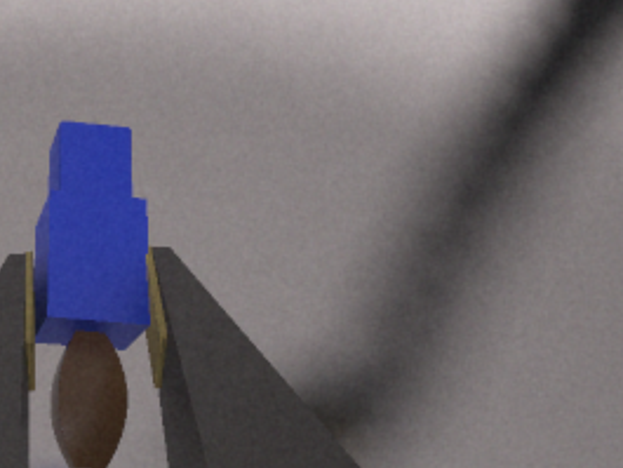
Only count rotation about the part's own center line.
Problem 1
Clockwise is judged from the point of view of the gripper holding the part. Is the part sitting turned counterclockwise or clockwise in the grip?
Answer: clockwise
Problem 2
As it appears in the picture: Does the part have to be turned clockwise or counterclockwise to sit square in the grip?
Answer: counterclockwise
